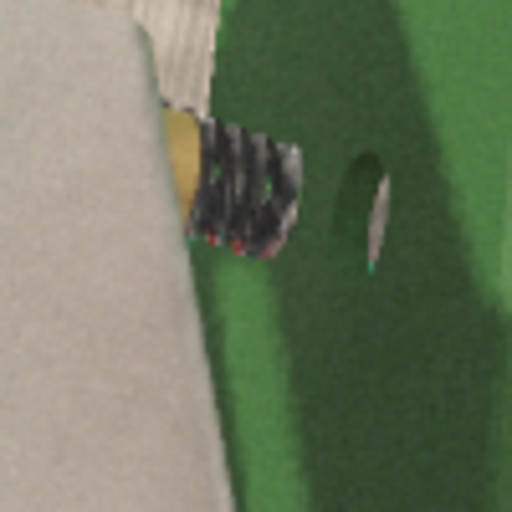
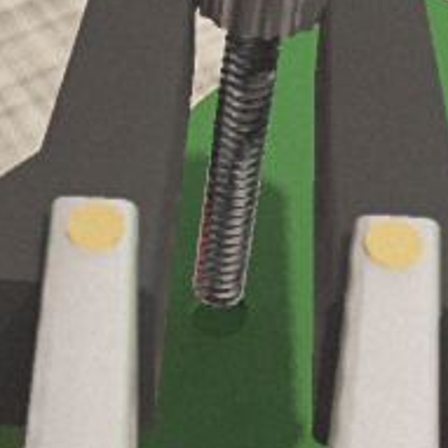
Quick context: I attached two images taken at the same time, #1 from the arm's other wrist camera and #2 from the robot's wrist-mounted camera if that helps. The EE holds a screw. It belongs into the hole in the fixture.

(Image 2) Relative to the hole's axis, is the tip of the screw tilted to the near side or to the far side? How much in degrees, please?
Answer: near side, 7.3°

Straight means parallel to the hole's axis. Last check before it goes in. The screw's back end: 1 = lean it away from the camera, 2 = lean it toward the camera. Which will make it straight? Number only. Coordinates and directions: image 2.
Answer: 2

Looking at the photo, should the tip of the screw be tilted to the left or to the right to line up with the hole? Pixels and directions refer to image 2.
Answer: To the right.

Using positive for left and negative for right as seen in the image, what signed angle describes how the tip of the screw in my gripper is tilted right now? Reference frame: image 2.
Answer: 4.1°

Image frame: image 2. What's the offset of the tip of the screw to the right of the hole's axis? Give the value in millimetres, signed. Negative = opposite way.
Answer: -0.2

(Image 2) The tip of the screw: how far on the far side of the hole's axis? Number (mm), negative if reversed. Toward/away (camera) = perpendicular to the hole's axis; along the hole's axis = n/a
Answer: +0.1
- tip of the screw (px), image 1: [283, 206]
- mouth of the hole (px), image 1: [358, 220]
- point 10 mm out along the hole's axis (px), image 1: [160, 177]
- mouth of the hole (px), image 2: [219, 312]
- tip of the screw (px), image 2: [217, 290]
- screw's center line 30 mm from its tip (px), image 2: [247, 77]
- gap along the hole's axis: 3.7 mm
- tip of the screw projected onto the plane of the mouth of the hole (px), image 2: [217, 311]
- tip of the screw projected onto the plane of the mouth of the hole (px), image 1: [355, 222]
